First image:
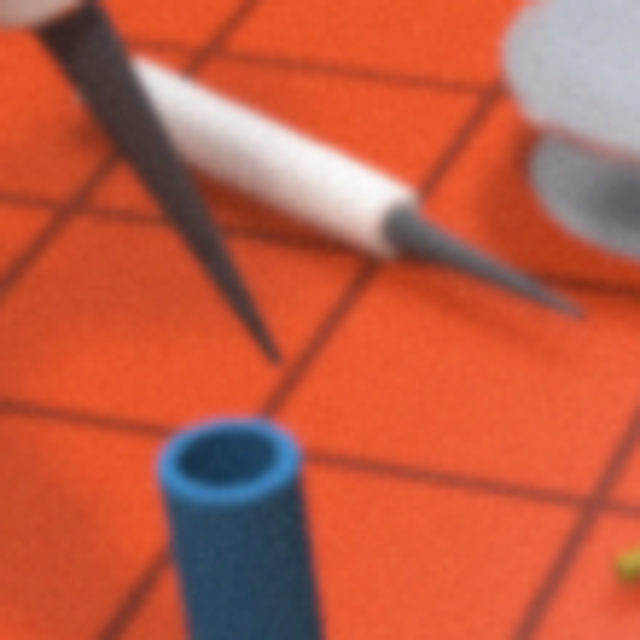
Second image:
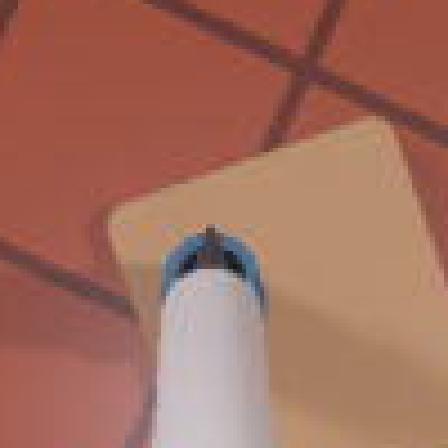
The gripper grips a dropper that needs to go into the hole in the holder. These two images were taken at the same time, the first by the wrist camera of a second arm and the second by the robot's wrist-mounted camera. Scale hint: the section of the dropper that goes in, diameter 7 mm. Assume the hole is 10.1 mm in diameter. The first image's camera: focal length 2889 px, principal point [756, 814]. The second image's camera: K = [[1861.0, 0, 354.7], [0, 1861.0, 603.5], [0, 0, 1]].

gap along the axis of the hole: 10 mm
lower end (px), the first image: [278, 363]
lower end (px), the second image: [210, 230]
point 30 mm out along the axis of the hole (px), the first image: [183, 183]
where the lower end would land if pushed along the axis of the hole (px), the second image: [211, 238]
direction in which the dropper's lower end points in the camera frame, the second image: [-0.07, -0.42, 0.90]
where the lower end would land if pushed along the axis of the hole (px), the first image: [290, 451]
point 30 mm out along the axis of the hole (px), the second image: [210, 260]
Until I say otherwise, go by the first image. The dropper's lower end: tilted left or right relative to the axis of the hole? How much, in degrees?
20° right
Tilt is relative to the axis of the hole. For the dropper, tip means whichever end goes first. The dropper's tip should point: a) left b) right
a
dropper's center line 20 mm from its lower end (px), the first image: [176, 195]
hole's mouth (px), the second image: [211, 280]
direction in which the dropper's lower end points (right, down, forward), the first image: [0.34, 0.64, 0.68]
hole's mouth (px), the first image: [228, 457]
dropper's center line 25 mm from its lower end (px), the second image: [211, 277]
